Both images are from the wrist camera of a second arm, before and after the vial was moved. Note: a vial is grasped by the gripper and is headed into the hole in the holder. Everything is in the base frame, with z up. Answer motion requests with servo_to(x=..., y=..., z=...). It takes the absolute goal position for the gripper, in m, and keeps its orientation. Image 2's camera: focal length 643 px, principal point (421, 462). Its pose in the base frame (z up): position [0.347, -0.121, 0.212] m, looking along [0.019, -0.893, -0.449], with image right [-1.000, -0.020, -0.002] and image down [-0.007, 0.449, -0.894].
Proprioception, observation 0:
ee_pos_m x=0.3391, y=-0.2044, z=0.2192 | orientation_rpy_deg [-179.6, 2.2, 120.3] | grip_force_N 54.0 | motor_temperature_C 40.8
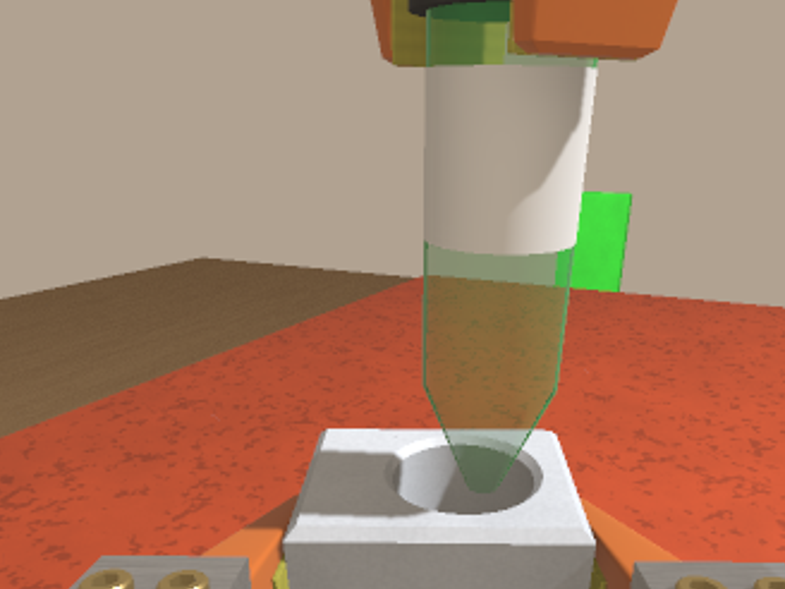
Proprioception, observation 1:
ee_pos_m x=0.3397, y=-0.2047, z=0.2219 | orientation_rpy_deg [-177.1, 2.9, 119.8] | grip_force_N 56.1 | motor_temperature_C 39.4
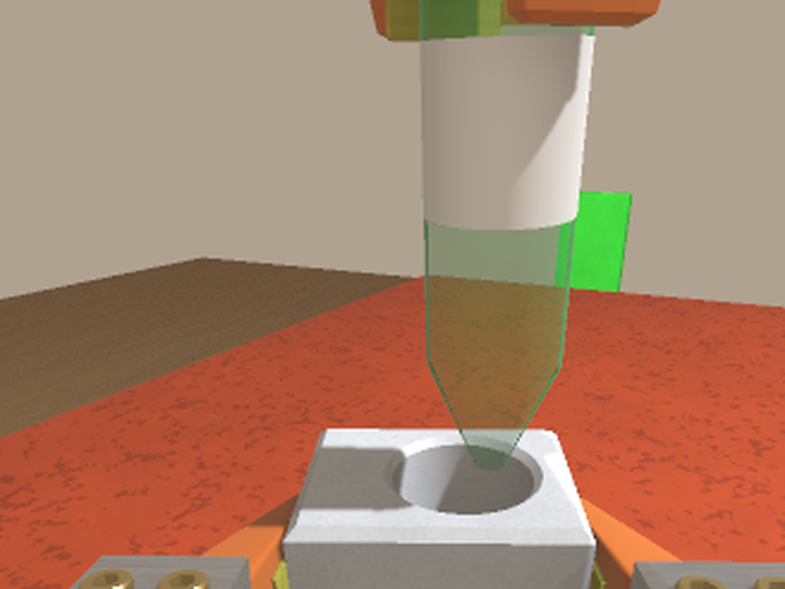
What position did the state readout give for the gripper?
x=0.3397, y=-0.2047, z=0.2219
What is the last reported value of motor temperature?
39.4 C
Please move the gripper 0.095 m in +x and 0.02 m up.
servo_to(x=0.4347, y=-0.2047, z=0.2419)
